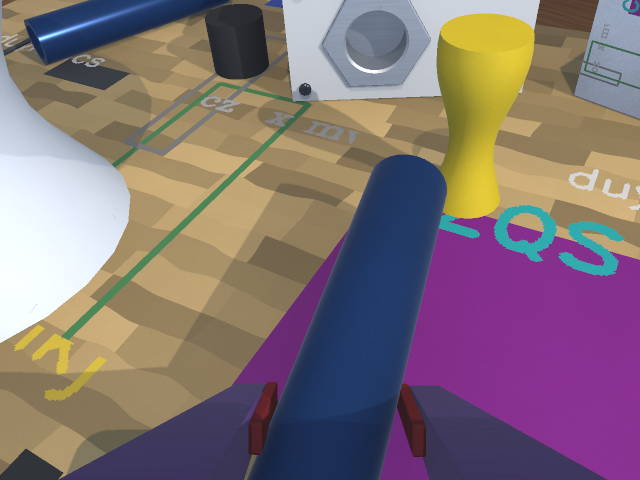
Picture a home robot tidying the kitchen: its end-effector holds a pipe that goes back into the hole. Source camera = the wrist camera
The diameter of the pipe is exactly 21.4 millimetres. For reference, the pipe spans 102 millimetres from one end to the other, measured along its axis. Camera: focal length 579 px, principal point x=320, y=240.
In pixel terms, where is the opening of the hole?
x=376, y=43

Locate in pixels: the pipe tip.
x=407, y=187

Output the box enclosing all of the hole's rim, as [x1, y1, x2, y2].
[346, 13, 406, 71]

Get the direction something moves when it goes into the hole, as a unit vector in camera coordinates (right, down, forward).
[0.04, -0.69, 0.73]

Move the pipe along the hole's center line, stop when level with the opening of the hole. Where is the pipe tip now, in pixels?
x=391, y=49

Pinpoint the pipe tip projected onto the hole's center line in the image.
x=386, y=179

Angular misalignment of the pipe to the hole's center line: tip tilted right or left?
right

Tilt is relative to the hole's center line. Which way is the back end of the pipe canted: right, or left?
It's canted left.

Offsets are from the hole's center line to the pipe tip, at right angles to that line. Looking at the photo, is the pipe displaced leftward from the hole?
No

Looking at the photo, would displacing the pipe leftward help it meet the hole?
Yes

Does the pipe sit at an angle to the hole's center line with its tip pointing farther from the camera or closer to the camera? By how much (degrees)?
farther, 3 degrees

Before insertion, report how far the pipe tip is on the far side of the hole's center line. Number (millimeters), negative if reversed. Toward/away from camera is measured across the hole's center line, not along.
3
